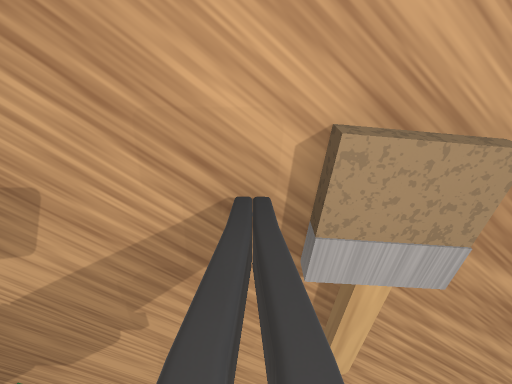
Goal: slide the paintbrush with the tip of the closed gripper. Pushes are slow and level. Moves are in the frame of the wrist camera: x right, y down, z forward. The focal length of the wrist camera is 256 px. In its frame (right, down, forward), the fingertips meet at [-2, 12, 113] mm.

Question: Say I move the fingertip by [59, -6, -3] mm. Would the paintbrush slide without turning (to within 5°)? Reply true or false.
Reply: false

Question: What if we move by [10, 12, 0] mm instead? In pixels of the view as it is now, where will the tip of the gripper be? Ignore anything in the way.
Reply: [275, 245]

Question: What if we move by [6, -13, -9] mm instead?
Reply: [265, 188]
